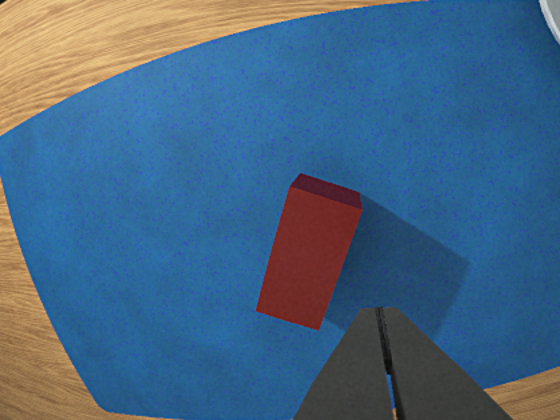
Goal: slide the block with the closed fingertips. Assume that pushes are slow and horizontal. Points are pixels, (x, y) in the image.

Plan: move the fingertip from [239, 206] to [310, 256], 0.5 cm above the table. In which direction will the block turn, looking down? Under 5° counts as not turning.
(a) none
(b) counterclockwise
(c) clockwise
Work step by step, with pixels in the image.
In the image, it goes mostly right.
The center of mass is at [308, 249]. Projected to the push's height, it's at [311, 240].
The push's line passes below the center of mass.
Pushing right, below the center of mass, turns it counterclockwise.
Answer: b
